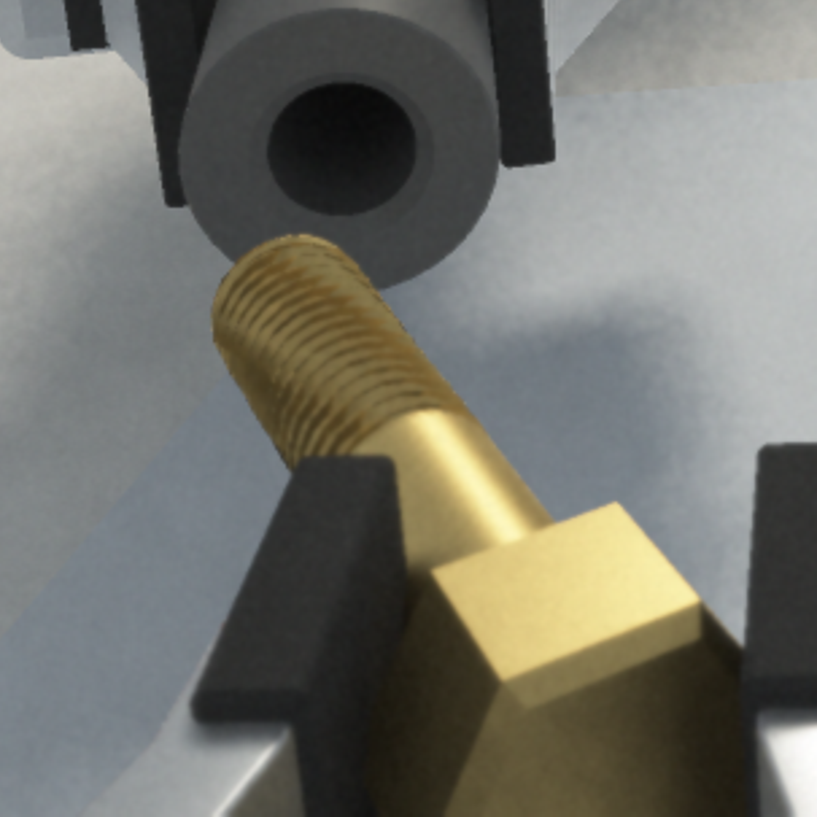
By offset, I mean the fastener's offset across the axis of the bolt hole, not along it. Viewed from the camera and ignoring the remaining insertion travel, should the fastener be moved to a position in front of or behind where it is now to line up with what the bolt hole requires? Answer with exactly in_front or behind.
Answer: in_front
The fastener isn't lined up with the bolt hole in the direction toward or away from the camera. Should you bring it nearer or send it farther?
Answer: Nearer
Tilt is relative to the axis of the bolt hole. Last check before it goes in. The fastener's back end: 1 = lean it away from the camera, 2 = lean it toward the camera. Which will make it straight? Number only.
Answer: 1
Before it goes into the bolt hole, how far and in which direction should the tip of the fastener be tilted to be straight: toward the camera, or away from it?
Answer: 5° toward the camera
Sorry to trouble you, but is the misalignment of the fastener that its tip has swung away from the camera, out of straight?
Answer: Yes
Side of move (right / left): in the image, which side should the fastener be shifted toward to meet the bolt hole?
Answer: Right
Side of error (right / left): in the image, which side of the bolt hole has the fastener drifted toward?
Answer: Left
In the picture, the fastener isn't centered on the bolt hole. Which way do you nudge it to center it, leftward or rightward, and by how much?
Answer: Rightward, 3.3 mm
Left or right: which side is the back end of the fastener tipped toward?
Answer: Right
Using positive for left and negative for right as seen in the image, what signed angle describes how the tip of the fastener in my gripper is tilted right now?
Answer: 19°
